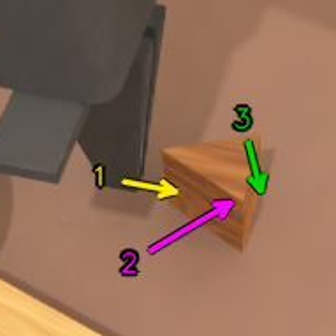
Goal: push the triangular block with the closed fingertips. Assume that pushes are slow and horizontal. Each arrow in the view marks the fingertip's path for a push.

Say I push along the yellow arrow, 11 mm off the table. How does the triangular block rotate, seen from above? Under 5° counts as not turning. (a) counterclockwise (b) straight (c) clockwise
b
